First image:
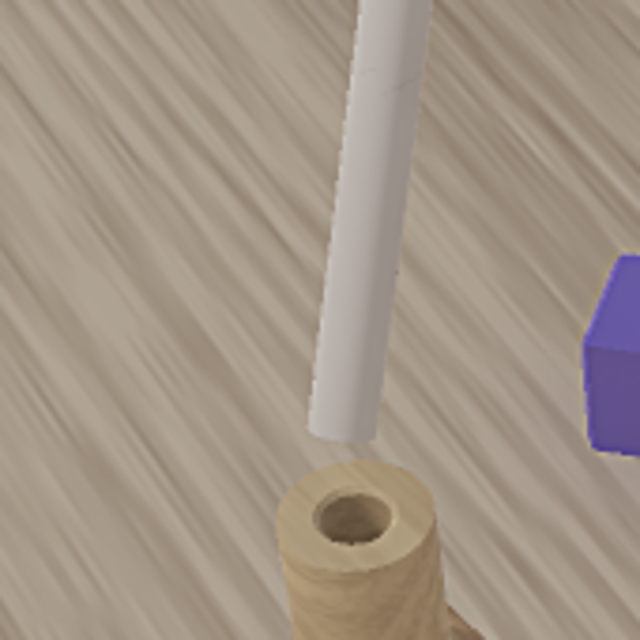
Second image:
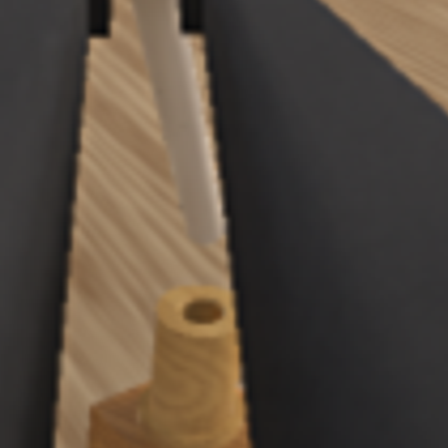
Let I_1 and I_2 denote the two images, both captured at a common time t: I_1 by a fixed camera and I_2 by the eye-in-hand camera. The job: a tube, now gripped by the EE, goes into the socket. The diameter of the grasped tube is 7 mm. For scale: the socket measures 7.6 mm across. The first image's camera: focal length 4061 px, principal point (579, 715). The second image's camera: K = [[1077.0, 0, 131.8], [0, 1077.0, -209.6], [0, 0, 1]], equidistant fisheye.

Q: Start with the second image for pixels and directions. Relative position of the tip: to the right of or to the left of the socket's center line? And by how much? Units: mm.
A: 1 mm left
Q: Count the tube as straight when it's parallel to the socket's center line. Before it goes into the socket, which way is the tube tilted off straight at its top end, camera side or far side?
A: Camera side
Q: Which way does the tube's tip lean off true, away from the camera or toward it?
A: Away
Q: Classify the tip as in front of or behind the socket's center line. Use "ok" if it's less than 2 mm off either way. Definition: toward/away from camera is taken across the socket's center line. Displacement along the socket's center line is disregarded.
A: Behind
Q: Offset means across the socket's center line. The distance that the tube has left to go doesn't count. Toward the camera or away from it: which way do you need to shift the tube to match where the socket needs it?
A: Toward
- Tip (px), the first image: (342, 432)
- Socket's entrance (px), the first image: (355, 514)
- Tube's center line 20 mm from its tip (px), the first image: (366, 236)
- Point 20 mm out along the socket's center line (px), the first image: (335, 370)
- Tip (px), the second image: (205, 228)
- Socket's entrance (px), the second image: (201, 310)
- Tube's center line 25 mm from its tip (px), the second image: (188, 152)
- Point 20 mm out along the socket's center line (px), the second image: (210, 220)
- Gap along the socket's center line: 16 mm
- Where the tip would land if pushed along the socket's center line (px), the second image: (198, 296)
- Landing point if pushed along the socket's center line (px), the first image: (357, 543)
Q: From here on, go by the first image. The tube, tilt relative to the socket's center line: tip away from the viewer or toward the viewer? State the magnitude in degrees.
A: 25.8 deg toward
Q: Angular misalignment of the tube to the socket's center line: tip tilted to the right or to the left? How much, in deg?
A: 14.7 deg left
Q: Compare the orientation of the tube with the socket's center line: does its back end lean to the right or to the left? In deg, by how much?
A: 14.7 deg right
